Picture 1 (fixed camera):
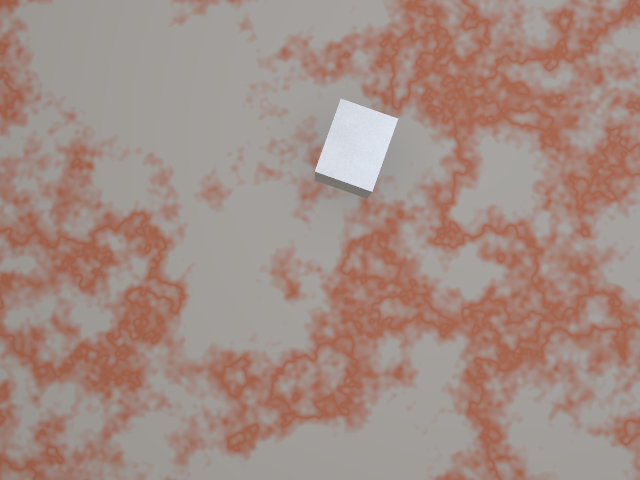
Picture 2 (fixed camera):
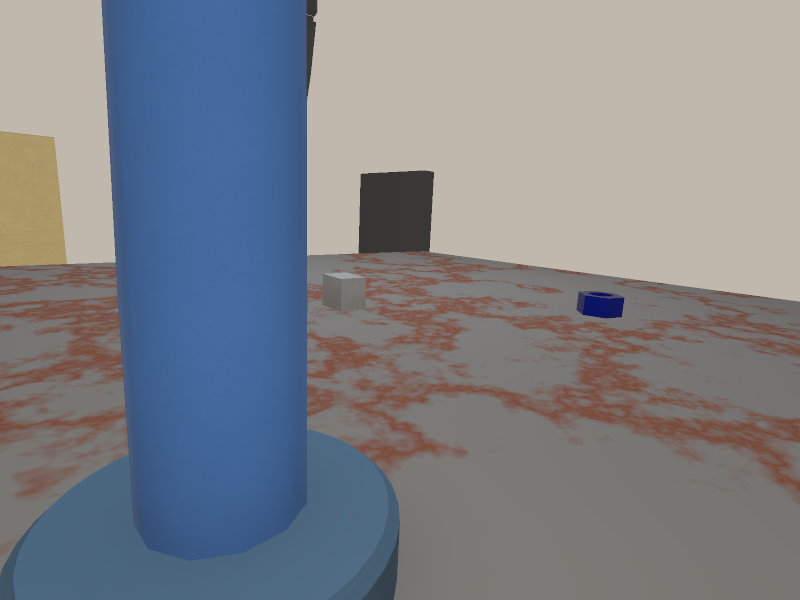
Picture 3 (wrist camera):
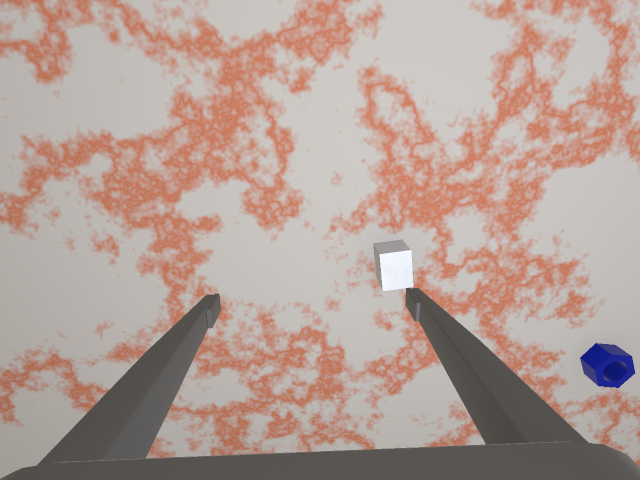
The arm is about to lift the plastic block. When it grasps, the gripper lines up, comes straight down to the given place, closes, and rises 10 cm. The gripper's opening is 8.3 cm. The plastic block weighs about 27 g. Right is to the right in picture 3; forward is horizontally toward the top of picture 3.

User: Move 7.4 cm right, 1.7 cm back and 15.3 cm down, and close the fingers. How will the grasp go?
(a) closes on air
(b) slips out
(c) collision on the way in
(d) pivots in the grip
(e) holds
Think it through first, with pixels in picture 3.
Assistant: Open fingertips: (348, 238) and (441, 236)
Their height above the table: 1.9 cm
Way in: clear.
Between the pads: nothing. They close 0.4 cm to the side of it.
Answer: a

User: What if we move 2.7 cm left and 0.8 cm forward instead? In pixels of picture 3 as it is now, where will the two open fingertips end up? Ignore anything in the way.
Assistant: (157, 286) and (346, 281)

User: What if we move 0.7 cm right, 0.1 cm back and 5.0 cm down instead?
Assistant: (252, 264) and (394, 260)

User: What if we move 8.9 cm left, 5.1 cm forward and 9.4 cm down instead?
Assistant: (111, 166) and (238, 163)

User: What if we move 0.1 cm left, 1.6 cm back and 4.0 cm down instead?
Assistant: (237, 294) and (383, 290)

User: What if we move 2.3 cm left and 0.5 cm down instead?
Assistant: (172, 297) and (353, 292)

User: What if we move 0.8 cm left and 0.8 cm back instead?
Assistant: (204, 318) and (387, 312)

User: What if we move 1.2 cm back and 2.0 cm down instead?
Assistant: (232, 305) and (393, 300)

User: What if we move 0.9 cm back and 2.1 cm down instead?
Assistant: (232, 298) and (393, 293)
